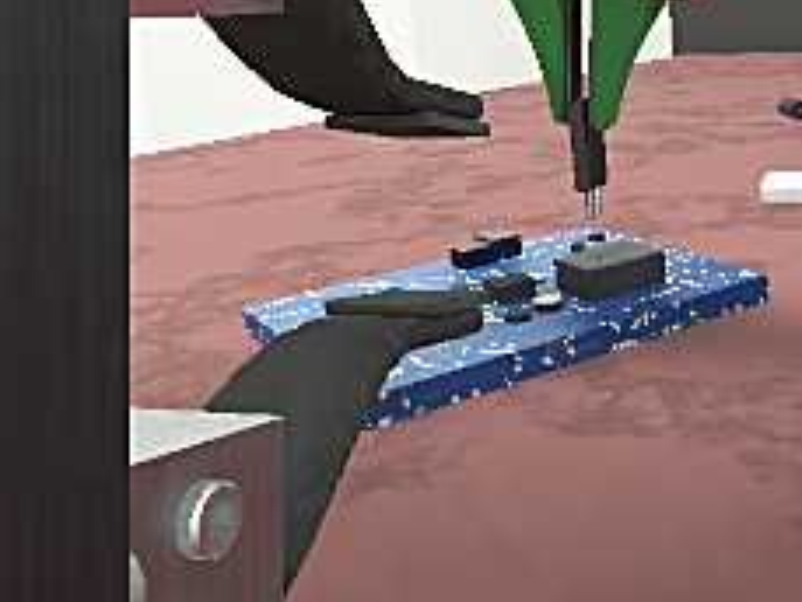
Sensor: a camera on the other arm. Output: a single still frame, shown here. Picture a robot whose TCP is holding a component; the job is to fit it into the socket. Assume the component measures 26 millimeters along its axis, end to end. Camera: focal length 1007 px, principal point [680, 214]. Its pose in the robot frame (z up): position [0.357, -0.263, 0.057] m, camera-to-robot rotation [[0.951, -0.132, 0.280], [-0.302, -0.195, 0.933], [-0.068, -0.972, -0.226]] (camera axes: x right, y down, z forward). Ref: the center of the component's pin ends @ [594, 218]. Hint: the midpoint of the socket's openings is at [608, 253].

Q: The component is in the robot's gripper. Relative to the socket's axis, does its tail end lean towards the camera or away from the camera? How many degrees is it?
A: Hard to tell from this view: somewhere between 15° towards and 13° away. A closer look or another angle would help.
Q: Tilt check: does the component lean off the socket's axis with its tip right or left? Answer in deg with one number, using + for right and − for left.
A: 0
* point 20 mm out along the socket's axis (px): [601, 167]
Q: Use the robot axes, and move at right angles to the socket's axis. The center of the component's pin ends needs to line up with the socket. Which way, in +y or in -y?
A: +y
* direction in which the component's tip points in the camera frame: [0.07, 0.97, 0.23]
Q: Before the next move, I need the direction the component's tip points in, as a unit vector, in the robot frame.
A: [0.00, 0.00, -1.00]
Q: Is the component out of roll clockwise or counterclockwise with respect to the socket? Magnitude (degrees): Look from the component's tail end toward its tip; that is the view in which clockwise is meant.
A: Can't tell exactly from this view: probably between 11° counterclockwise and 72° counterclockwise. A closer look or another angle would help.
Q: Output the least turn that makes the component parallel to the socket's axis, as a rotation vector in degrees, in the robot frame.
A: [0, 0, 0]
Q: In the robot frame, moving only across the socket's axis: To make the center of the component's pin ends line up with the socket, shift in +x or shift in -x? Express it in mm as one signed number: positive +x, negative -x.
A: 4.1
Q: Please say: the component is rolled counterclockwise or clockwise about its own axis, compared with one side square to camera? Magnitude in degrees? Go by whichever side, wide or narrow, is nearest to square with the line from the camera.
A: Can't tell exactly from this view: probably between 66° clockwise and 5° clockwise. I'd look again from closer, or from another side.
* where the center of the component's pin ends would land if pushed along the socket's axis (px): [599, 264]
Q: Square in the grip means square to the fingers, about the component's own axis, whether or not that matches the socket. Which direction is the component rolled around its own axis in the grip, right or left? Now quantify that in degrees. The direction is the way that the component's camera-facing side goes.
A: Unclear from this view: probably between 23° left and 37° right. A closer look or another angle would help.
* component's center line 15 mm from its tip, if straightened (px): [588, 150]
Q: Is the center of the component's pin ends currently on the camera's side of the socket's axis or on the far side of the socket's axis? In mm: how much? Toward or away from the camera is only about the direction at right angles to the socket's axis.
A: Hard to tell from this view: somewhere between 17.0 mm to the camera's side and 4.0 mm to the camera's side. A closer look or another angle would help.
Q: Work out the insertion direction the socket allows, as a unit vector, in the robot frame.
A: [0.00, 0.00, -1.00]
